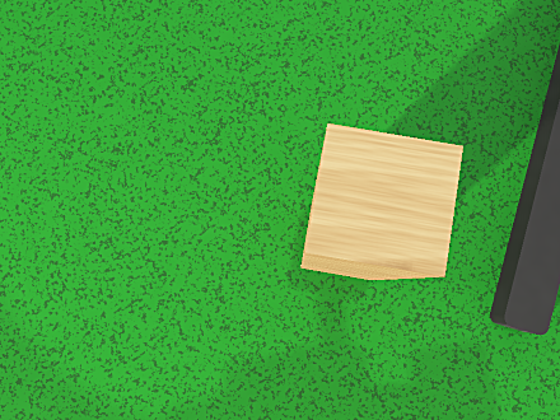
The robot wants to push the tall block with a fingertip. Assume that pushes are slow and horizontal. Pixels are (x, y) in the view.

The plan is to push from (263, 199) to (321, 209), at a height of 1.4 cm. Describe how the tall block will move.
It slides, and turns clockwise by about 15° (seen from above).
